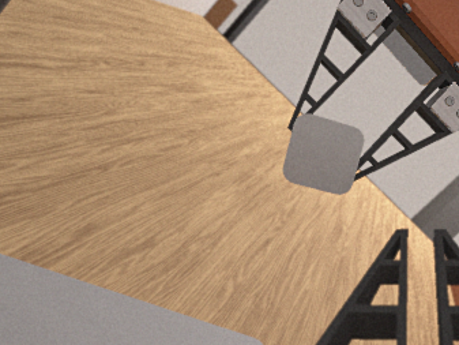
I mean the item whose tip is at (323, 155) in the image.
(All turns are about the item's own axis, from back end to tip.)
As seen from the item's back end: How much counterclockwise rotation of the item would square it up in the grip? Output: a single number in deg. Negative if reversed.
28
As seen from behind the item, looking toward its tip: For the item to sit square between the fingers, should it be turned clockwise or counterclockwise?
Counterclockwise
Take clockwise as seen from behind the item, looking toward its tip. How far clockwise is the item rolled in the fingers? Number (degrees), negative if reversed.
28
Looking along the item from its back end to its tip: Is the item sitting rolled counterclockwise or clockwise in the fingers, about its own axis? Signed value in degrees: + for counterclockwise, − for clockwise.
-28
